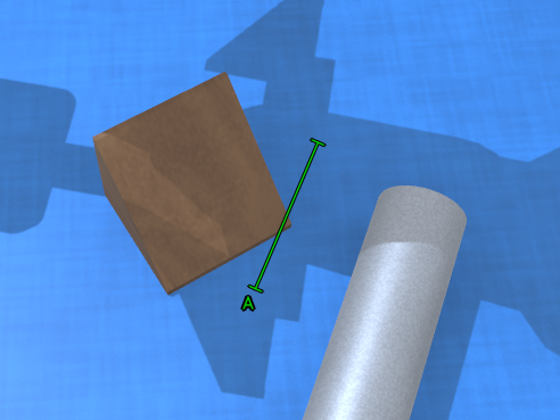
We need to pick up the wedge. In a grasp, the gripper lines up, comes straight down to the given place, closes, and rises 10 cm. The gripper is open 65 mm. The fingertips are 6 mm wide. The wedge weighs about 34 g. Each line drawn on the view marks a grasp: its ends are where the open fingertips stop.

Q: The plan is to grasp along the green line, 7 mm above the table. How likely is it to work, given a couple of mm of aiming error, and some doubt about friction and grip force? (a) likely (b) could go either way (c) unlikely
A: c
